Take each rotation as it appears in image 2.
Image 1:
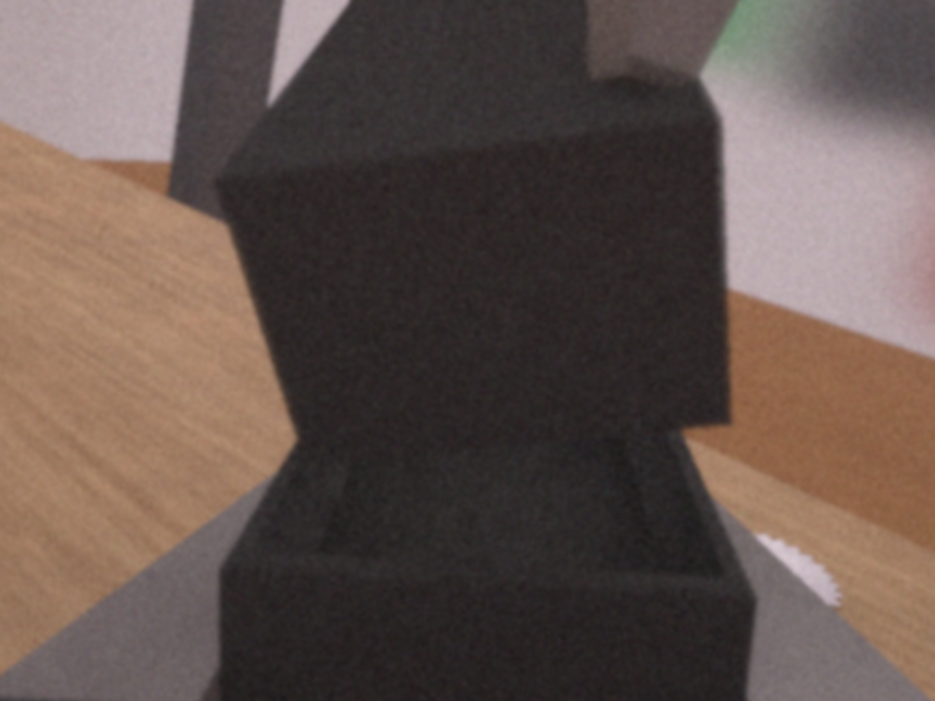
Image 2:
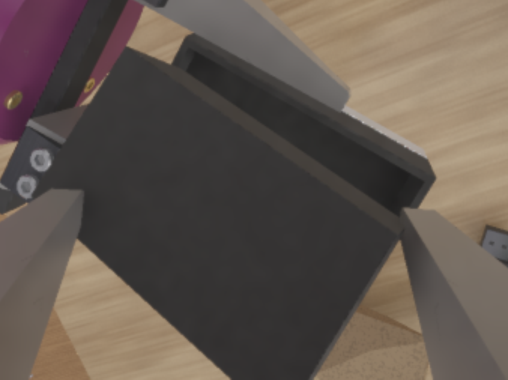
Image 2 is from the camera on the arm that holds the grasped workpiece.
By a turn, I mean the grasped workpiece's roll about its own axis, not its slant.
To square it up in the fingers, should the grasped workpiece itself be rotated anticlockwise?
yes
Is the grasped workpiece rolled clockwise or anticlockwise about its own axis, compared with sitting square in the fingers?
clockwise
